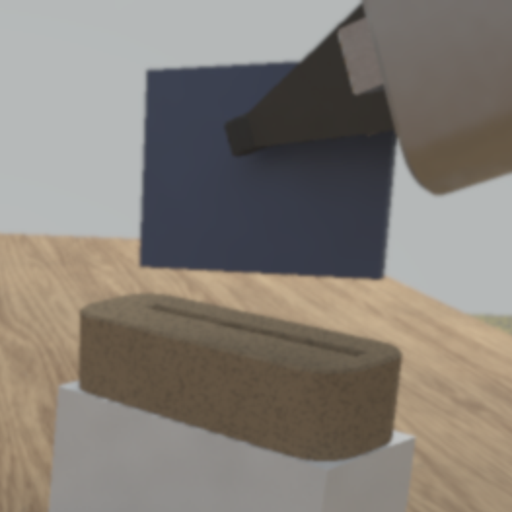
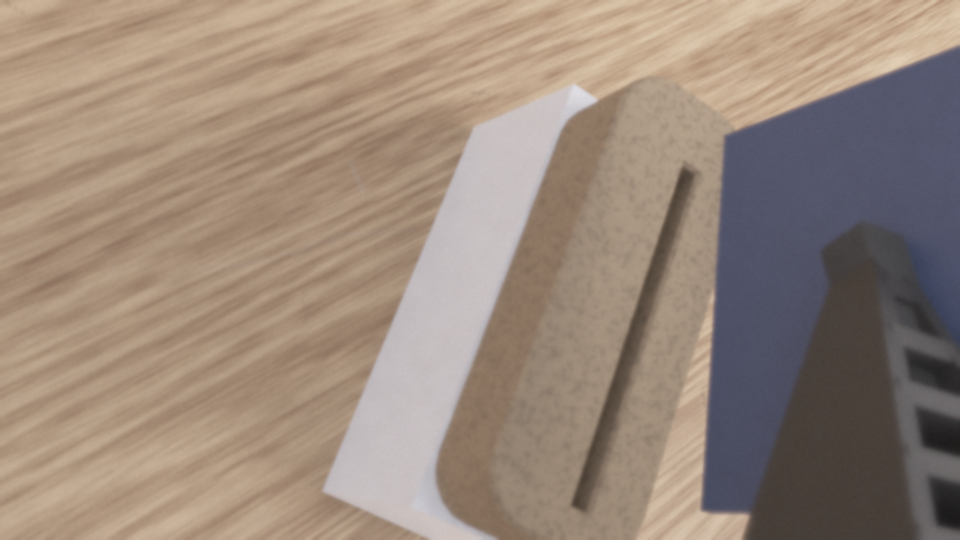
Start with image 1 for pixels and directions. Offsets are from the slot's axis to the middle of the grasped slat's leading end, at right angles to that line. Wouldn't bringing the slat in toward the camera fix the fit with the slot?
Yes
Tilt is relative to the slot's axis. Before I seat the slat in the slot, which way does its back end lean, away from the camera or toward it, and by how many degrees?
Away from the camera, by 7.3 degrees.
